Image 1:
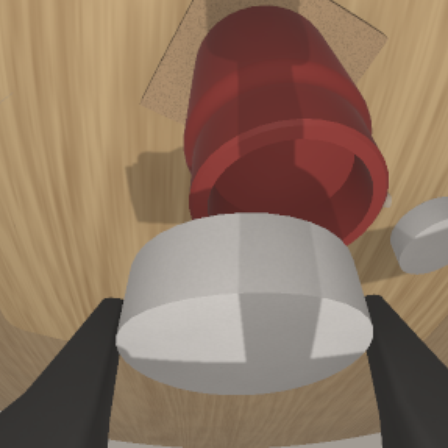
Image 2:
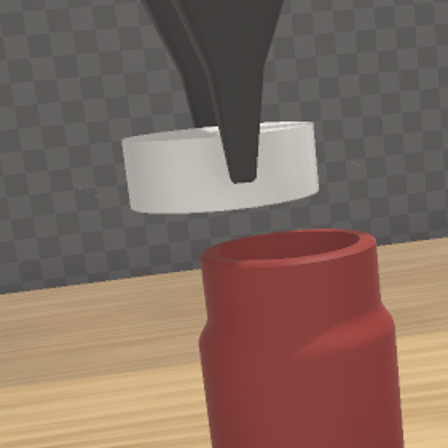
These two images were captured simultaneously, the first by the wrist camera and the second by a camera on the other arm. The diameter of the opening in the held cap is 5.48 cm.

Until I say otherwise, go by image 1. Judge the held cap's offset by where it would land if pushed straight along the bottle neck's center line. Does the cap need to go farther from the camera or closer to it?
Closer to the camera, by 13.6 mm.

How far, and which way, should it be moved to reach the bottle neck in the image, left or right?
15.2 mm right

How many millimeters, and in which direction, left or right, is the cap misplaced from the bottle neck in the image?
15.2 mm, left
